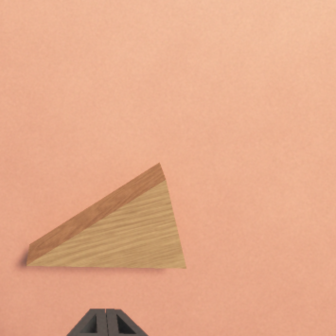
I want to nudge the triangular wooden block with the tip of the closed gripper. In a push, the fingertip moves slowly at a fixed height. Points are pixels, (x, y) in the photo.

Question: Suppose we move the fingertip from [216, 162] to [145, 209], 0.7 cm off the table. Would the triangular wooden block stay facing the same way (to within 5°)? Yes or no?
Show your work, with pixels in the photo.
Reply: In the photo, it goes mostly left.
The center of mass is at [123, 229]. Projected to the push's height, it's at [122, 225].
The push's line passes through the center of mass.
Pushing left, through the center of mass, slides it with almost no turn.
Answer: Yes
